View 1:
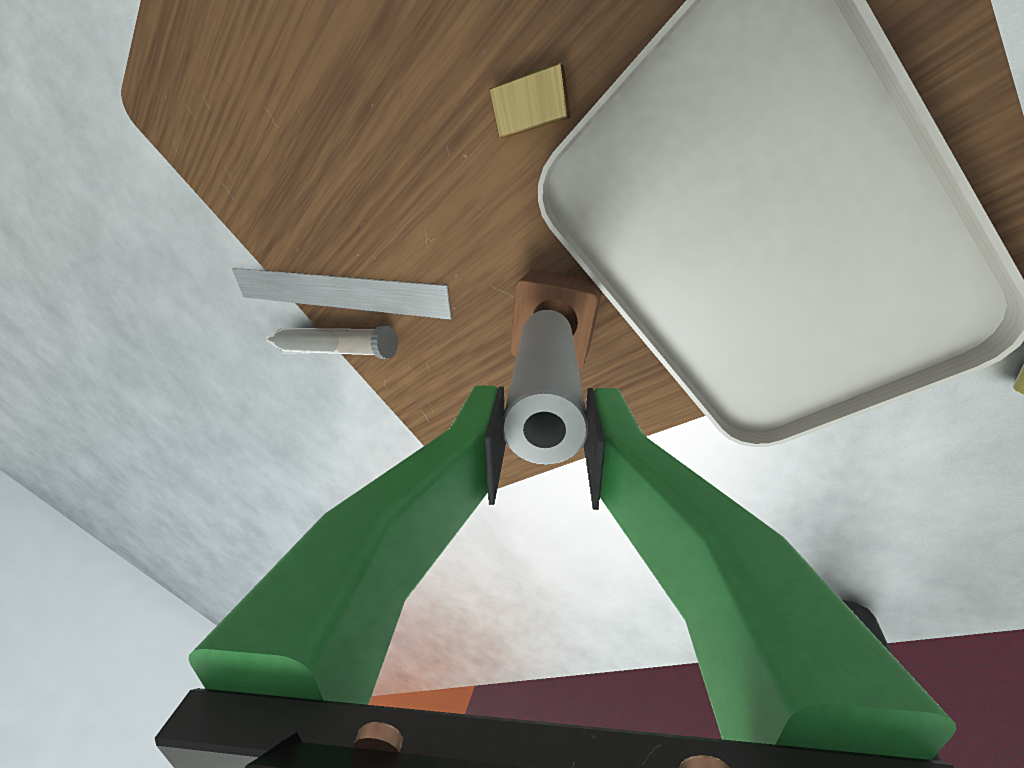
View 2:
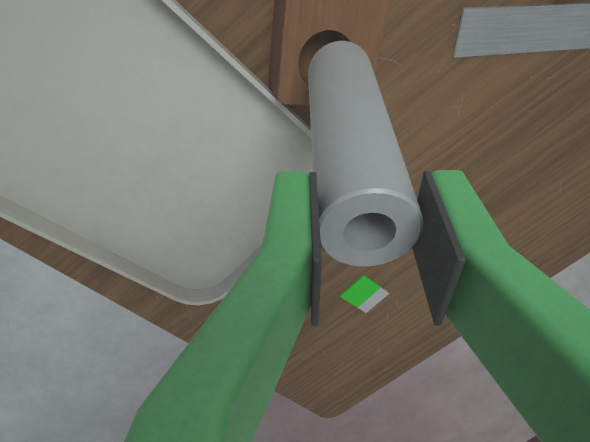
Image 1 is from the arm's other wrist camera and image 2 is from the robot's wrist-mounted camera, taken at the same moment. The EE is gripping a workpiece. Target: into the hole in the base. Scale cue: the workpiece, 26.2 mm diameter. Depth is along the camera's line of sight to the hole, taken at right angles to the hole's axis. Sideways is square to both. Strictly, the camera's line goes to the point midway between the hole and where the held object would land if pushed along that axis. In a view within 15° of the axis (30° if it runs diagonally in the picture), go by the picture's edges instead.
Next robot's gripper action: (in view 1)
Swing the workpiece's tail end 9° left and 12° to the far side, pivoting on its tip. Then push it straight in.
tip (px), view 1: (546, 334)
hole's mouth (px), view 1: (554, 321)
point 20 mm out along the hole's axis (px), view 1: (545, 336)
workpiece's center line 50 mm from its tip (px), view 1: (545, 370)
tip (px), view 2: (339, 73)
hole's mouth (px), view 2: (326, 62)
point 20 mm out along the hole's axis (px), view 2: (341, 74)
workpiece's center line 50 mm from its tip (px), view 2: (351, 134)
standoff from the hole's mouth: 18 mm
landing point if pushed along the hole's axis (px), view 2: (327, 62)
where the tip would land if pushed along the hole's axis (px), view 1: (554, 321)
